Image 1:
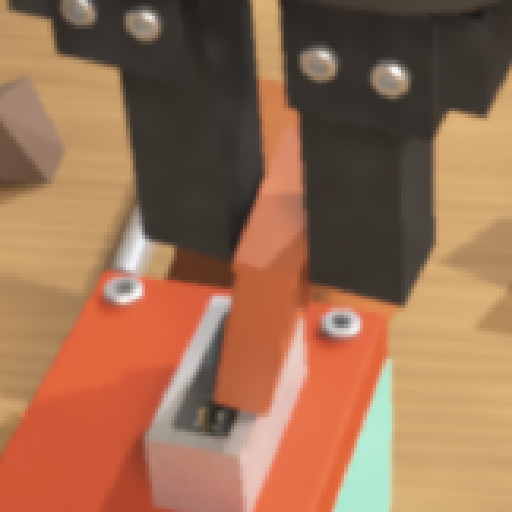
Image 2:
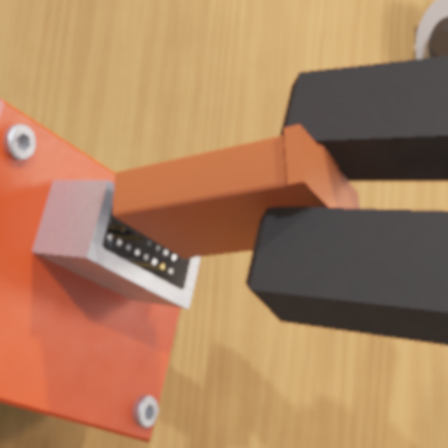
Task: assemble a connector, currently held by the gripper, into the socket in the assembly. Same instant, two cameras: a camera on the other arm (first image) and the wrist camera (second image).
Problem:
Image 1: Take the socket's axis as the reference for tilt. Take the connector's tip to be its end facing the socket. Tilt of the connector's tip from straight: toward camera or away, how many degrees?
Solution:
Away, 9°

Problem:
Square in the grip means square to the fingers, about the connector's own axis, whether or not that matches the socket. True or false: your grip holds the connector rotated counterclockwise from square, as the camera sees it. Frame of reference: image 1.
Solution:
True

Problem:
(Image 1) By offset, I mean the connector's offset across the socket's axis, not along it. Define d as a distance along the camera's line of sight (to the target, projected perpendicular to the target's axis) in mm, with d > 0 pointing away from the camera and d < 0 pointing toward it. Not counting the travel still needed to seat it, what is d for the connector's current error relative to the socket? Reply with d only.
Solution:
2.4

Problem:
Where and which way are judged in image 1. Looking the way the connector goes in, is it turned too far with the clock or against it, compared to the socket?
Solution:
Against it

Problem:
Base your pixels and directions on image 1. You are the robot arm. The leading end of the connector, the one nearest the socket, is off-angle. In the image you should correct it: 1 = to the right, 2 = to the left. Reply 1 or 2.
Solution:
1

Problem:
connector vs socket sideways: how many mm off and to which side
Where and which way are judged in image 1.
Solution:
5.2 mm, right

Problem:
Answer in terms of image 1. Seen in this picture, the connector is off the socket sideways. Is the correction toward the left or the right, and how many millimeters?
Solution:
Toward the left, 5.2 mm
